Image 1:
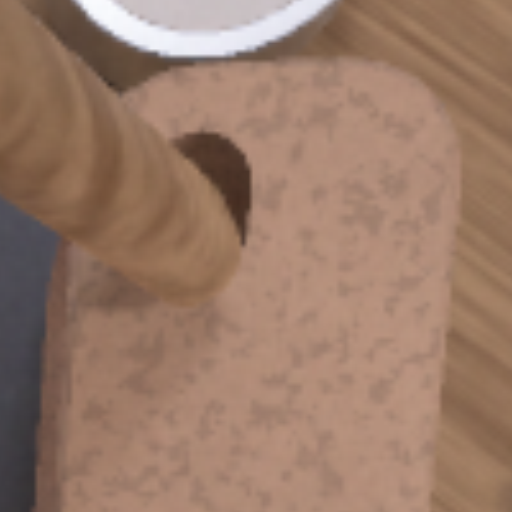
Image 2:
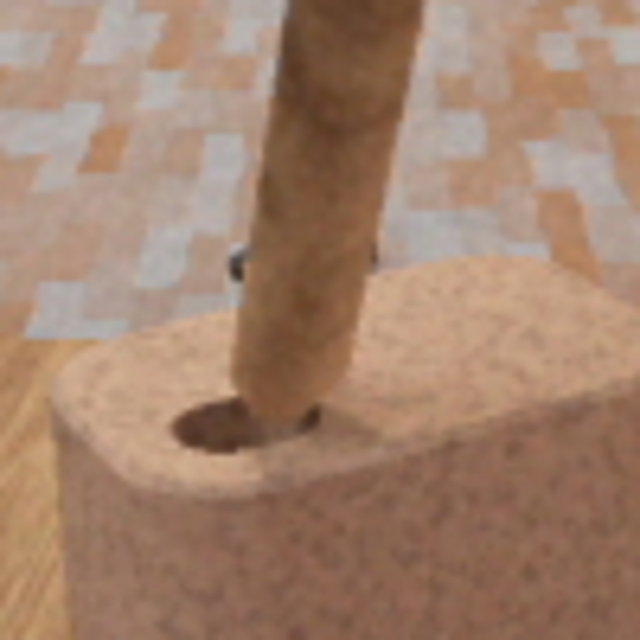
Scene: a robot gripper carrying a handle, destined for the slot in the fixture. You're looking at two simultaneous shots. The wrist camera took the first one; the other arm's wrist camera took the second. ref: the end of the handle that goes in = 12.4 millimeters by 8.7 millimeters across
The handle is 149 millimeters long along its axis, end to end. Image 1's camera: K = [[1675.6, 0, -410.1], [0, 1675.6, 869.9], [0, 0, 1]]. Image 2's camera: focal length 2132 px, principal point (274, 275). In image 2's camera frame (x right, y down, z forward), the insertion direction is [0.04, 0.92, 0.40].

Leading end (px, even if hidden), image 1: (196, 249)
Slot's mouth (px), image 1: (193, 207)
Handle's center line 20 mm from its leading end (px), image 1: (133, 200)
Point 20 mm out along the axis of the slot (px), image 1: (226, 150)
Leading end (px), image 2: (284, 396)
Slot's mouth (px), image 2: (245, 421)
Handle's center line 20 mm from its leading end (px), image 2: (314, 232)
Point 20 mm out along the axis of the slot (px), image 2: (236, 213)
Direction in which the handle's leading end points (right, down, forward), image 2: [-0.12, 0.72, 0.68]
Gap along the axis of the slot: 1.3 mm
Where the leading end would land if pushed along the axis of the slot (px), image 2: (284, 409)
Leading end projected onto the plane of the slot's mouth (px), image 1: (194, 252)
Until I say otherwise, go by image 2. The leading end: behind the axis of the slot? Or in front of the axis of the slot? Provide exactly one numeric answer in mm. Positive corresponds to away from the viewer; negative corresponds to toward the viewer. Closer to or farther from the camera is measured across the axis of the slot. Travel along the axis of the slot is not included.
2.0
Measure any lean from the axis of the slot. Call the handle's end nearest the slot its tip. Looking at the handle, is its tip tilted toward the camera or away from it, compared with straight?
away
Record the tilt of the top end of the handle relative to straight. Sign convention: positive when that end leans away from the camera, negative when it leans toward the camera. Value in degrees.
-20.2°
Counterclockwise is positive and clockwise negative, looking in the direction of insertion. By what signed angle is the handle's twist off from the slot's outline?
+26.7°
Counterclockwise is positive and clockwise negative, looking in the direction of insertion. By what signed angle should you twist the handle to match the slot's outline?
-26.7°
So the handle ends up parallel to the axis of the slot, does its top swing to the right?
No
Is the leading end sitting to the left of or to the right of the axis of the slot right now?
Right
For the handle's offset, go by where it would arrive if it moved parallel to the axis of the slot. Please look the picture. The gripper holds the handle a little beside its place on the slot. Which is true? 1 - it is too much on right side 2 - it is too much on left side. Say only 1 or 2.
1
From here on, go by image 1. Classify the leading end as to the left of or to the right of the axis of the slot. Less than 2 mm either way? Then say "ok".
ok
